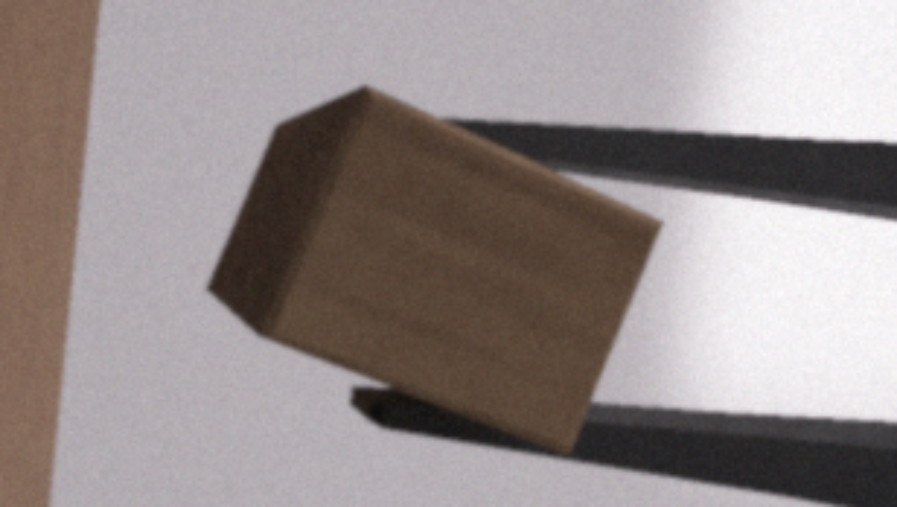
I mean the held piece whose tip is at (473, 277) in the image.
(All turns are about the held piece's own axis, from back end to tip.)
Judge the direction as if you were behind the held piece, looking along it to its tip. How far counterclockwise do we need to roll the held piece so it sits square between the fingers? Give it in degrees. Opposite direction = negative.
-16
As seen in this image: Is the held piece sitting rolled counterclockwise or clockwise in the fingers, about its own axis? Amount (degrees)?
Clockwise, 16 degrees
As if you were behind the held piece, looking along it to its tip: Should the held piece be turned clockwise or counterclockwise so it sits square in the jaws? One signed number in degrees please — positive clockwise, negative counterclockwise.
+16
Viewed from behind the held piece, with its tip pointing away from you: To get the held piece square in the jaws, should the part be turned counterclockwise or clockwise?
Clockwise
